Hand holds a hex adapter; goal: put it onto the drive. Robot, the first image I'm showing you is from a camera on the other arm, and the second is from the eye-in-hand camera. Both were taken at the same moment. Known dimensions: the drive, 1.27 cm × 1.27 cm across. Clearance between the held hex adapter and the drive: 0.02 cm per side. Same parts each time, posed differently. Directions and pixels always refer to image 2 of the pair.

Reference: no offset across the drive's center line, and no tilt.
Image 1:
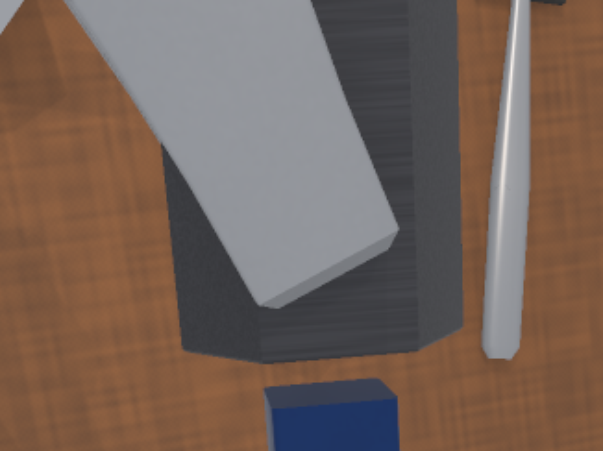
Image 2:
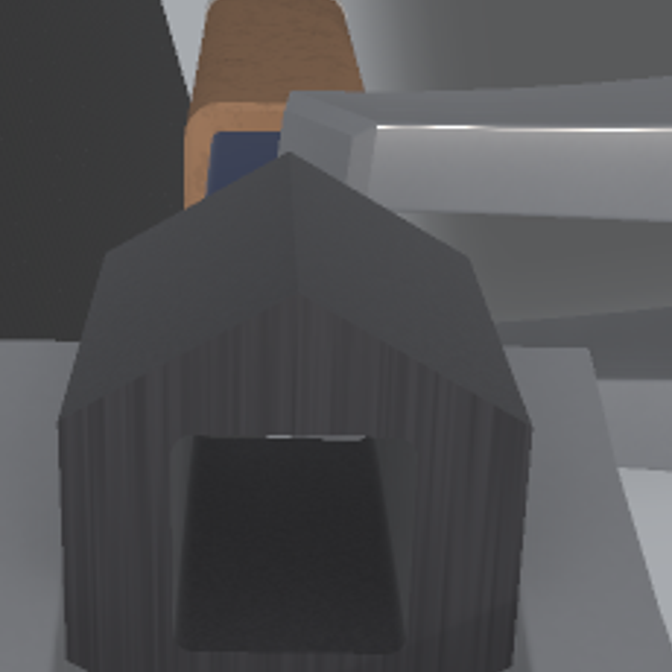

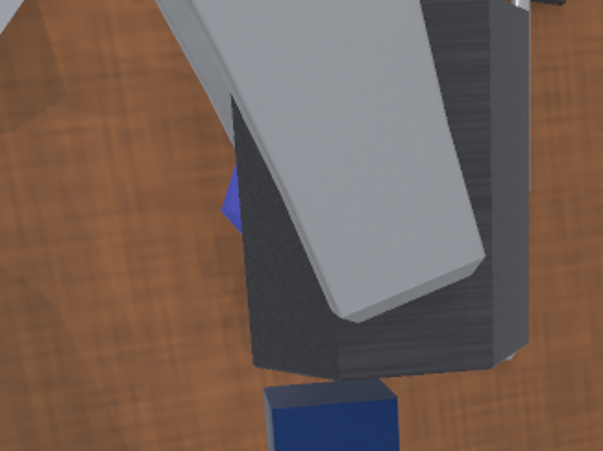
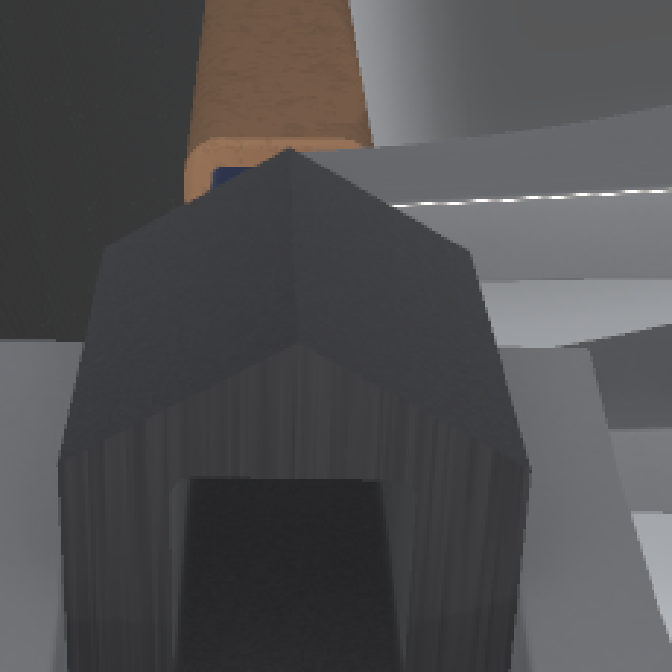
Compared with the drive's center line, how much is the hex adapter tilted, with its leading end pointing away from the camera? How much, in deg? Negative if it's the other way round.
0

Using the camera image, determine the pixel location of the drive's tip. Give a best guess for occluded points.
(283, 412)

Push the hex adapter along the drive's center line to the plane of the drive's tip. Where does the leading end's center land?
(284, 326)

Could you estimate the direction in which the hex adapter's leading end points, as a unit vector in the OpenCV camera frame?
[0.01, -0.50, 0.87]

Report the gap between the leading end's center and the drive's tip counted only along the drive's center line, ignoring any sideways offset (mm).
3 mm

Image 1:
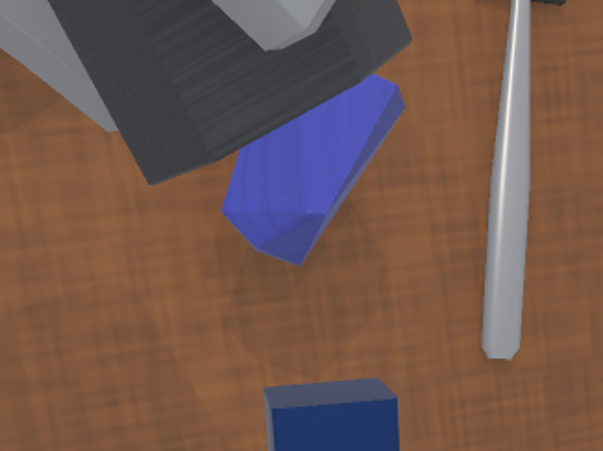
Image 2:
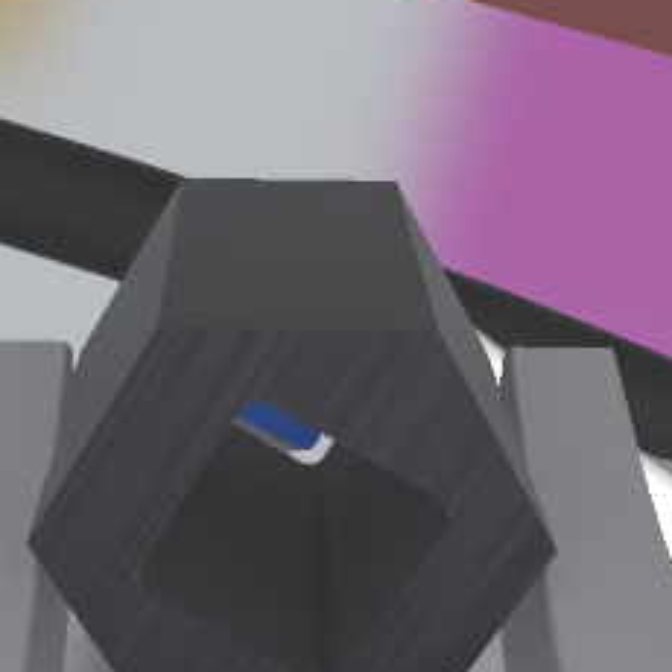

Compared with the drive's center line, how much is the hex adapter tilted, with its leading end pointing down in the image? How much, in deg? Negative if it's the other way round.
-23

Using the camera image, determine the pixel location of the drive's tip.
(278, 355)

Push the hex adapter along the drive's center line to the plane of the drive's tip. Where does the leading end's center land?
(243, 373)

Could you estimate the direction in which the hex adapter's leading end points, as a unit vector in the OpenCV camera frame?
[0.01, -0.42, 0.91]

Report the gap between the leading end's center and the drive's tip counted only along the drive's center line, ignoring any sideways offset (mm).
27 mm
